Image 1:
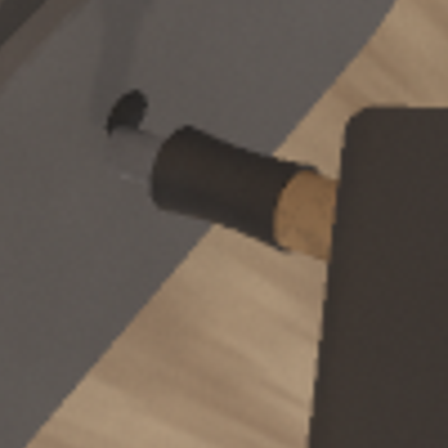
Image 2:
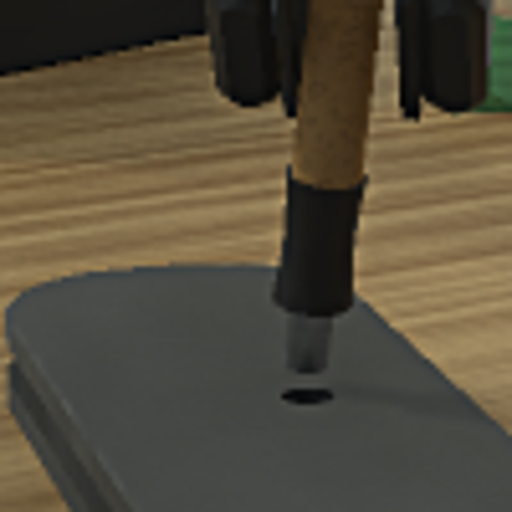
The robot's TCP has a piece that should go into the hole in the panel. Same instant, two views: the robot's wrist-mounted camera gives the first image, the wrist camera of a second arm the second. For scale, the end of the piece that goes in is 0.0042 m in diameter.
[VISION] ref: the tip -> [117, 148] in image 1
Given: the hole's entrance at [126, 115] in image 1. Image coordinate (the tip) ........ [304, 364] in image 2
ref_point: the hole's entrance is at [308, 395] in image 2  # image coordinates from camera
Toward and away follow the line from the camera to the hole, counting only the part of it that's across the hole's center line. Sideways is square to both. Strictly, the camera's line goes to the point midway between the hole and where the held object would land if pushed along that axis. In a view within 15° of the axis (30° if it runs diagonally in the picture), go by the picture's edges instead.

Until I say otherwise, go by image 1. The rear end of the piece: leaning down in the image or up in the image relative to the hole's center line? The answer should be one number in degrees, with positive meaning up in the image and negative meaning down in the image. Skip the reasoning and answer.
10

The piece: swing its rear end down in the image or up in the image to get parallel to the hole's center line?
down

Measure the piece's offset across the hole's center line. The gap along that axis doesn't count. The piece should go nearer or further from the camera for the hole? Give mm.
Further, 1.4 mm.

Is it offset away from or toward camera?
Toward

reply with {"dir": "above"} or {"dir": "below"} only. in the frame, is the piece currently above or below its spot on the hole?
{"dir": "below"}

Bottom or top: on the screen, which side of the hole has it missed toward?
bottom
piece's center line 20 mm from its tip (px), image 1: [312, 214]
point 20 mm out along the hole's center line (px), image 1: [301, 217]
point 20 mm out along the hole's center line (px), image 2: [308, 180]
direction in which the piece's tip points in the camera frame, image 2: [-0.12, 0.91, 0.40]
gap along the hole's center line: 2.0 mm
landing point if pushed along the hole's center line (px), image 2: [304, 385]
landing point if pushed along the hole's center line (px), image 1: [101, 138]

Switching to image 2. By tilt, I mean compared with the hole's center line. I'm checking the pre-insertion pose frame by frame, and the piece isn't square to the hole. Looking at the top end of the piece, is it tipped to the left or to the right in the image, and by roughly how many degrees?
To the right, about 6°

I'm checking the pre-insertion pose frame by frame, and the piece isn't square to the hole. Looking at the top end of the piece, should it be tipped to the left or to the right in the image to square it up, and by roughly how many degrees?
To the left, about 6°
